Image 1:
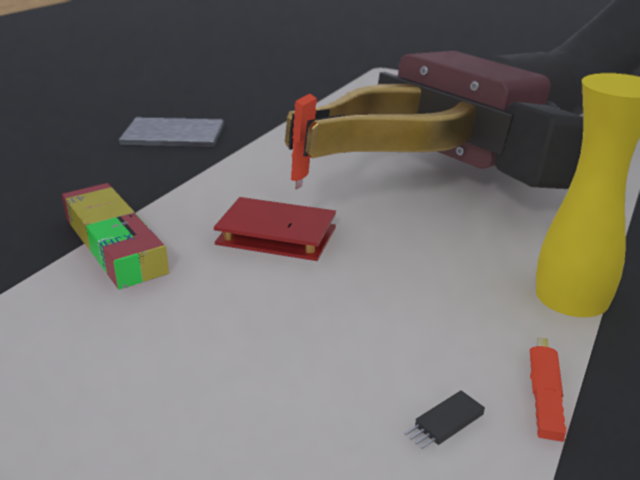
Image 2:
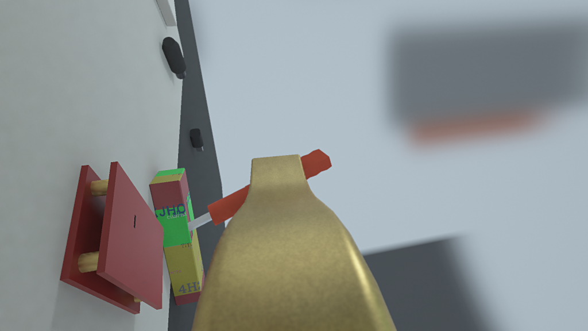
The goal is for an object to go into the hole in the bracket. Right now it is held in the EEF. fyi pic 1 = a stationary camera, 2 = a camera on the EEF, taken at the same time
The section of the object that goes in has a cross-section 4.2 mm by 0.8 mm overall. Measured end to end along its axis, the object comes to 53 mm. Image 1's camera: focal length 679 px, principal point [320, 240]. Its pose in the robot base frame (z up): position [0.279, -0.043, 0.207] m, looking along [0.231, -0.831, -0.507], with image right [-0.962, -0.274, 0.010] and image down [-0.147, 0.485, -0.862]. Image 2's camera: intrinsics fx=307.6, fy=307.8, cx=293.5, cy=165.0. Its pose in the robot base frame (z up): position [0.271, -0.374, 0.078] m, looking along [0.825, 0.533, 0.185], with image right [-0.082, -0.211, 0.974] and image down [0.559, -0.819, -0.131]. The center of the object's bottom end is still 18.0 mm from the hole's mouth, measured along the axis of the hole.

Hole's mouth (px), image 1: [289, 225]
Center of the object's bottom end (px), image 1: [298, 187]
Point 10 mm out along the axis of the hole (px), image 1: [289, 207]
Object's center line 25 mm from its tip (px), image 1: [302, 149]
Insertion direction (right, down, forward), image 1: [-0.01, 0.86, 0.51]
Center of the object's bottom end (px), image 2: [188, 227]
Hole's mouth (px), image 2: [134, 221]
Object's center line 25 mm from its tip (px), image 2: [256, 192]
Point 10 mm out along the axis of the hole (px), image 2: [165, 216]
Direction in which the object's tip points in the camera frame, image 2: [-0.88, 0.44, -0.19]
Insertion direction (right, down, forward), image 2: [-0.97, 0.13, -0.19]
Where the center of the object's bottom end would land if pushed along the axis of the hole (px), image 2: [130, 236]
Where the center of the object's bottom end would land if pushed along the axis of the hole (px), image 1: [298, 220]
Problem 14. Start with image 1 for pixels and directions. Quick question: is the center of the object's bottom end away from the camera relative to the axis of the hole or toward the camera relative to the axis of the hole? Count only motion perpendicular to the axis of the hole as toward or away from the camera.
Away
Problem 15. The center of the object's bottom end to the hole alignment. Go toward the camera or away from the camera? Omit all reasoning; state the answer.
Toward
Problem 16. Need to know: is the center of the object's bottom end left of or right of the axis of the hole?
Right
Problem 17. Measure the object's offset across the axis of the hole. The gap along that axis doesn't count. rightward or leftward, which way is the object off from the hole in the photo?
rightward
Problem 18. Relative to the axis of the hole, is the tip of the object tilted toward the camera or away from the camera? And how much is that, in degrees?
18° away
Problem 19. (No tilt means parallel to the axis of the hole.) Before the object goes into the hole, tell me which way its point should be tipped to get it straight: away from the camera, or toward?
Toward
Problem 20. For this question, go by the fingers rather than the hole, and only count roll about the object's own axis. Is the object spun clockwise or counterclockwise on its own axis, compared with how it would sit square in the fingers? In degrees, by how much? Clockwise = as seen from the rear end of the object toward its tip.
Can't tell exactly from this view: probably between 19° clockwise and 9° counterclockwise. I'd look again from closer, or from another side.
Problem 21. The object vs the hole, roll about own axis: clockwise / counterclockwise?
Clockwise
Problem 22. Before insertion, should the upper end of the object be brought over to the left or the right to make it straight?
left
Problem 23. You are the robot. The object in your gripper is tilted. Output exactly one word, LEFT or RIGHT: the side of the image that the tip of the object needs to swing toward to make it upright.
RIGHT
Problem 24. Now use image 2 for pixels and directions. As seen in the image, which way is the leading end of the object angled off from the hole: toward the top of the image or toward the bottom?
bottom
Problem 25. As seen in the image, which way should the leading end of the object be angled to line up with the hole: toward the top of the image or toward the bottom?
top
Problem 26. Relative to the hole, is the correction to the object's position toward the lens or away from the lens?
Away from the lens
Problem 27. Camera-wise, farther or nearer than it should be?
Nearer
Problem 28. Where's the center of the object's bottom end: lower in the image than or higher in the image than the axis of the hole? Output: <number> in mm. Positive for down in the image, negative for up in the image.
+4.7
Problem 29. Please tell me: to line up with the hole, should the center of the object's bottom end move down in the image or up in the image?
Up
